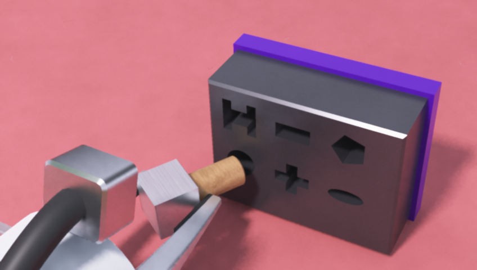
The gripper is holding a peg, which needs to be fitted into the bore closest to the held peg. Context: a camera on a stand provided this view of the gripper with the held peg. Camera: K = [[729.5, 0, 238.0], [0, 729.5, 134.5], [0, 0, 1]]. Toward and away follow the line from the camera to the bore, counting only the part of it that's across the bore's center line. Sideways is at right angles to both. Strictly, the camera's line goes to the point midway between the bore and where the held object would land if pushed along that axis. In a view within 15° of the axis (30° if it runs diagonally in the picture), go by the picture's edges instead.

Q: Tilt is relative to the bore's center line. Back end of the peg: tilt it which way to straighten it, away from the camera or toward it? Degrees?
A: Toward the camera, 20°

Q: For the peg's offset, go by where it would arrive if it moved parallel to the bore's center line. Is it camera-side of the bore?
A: Yes.

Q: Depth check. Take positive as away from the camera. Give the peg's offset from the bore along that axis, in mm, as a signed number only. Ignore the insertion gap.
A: -2.5

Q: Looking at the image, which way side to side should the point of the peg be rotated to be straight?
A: Left

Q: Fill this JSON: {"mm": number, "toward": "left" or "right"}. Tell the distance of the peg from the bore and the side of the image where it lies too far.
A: {"mm": 1.4, "toward": "right"}
